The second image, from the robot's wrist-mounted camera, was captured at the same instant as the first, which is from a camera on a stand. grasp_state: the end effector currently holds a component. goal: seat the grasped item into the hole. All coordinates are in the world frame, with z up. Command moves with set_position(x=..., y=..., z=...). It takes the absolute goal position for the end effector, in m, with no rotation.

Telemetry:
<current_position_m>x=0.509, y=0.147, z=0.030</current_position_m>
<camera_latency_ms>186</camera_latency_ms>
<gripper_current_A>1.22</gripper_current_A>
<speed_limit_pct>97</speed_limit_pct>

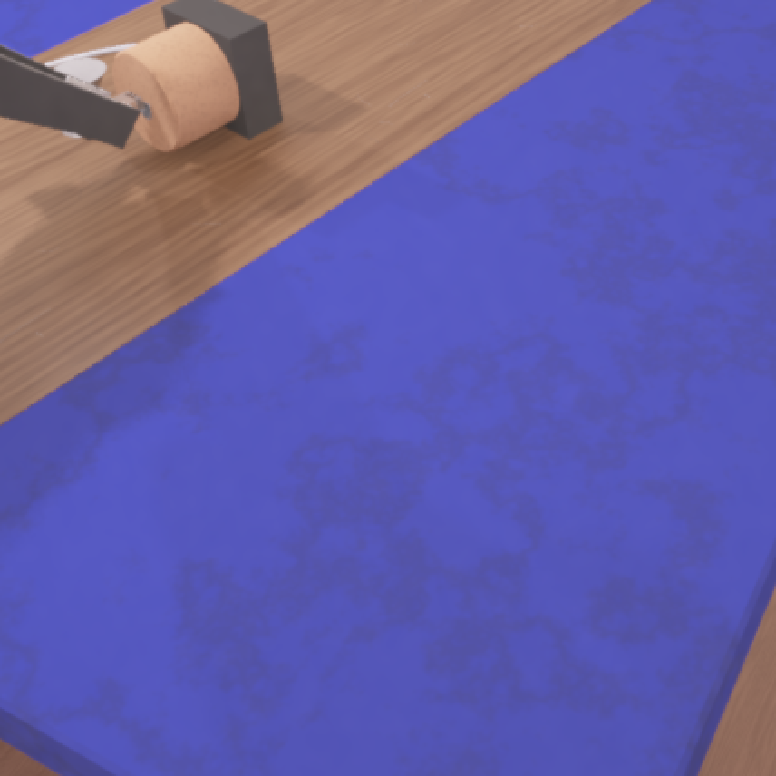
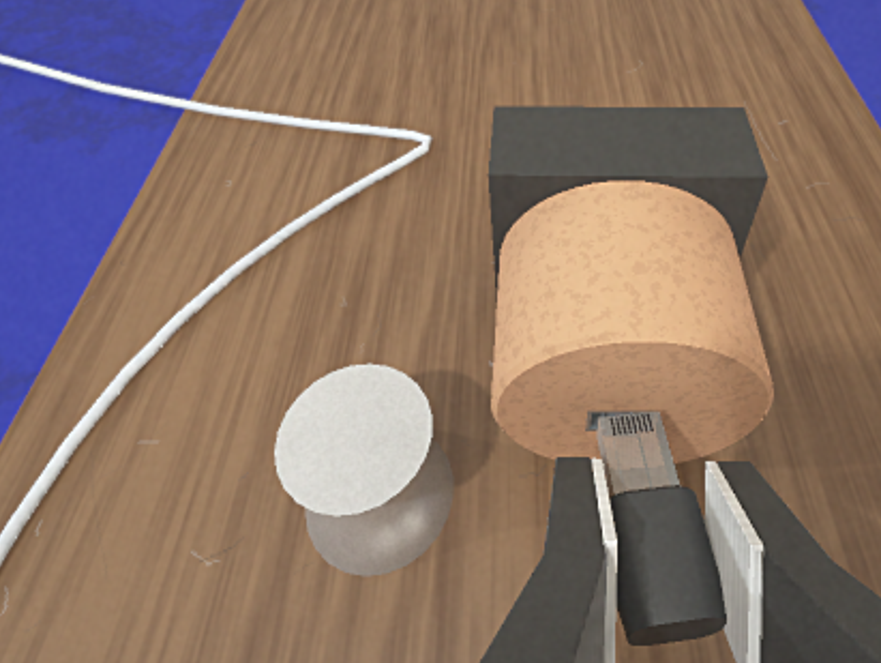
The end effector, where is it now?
x=0.509, y=0.147, z=0.030
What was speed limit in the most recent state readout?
97%
